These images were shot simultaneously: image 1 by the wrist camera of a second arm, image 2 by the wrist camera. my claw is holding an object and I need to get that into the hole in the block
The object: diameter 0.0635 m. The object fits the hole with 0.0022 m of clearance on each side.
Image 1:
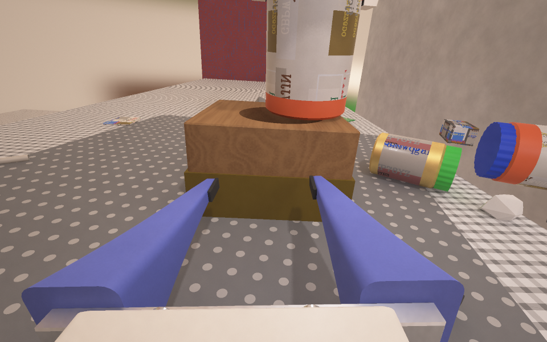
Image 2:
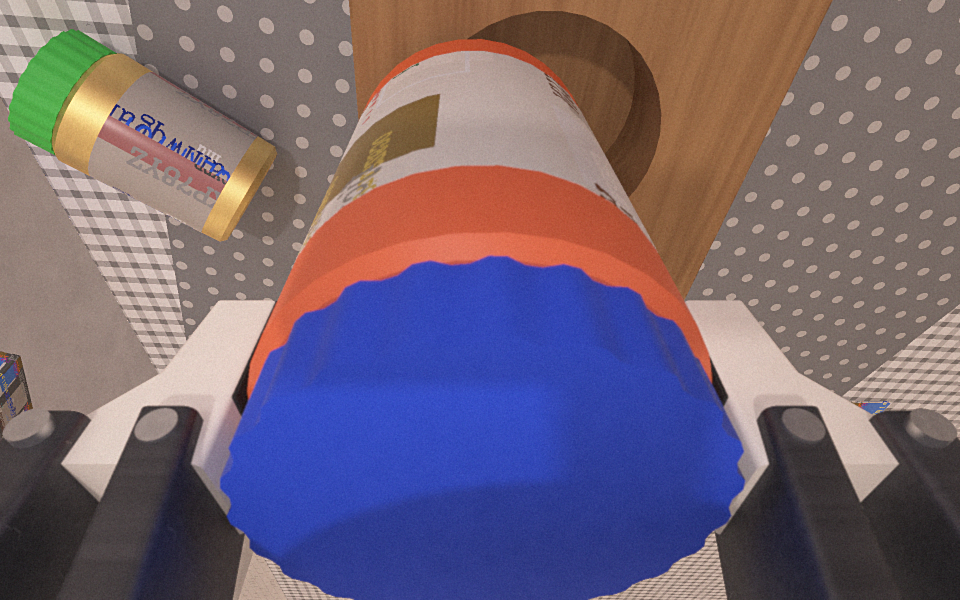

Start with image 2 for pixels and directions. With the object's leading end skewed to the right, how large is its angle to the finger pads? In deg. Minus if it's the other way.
-2
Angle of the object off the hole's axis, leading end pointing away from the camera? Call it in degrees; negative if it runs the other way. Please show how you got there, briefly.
If it were straight, the object would be seen about 28° from end-on
It's seen about 23° from end-on
Its tail end leans 28 - 23 = 5° nearer to the camera, so its leading end points further from the camera
Answer: 5
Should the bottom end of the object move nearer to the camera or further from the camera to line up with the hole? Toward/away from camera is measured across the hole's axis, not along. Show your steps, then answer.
Image 2: leading end at (472, 161), hole at (538, 144)
Image 1: leading end at (304, 109), hole at (281, 114)
Let g be the gap along the axis, d the offset away from image 2's camera, and s the offset to the right in image 2
s ≈ -18.9 mm
In image 2 it looks 0.4 mm out along the axis: 0.45 g + 0.88 d + 0.12 s = 0.4
In image 1 it looks 4.7 mm out along the axis: 0.98 g + 0.18 d - 0.04 s = 4.7
Solving: g = 3.8 mm, d = 1.1 mm
Answer: Nearer
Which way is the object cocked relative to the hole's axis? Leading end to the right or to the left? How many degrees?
2° left
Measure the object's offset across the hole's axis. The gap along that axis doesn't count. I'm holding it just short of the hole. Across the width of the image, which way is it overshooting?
To the left.
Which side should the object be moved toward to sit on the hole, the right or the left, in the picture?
right
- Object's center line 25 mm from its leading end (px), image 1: (307, 77)
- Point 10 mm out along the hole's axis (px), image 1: (282, 101)
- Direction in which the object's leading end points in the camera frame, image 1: [-0.04, 0.89, 0.46]
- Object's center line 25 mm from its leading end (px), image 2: (473, 203)
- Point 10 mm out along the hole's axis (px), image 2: (541, 161)
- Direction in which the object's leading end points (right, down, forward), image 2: [-0.03, -0.63, 0.78]
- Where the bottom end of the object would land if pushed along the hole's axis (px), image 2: (472, 154)
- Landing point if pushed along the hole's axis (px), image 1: (303, 114)
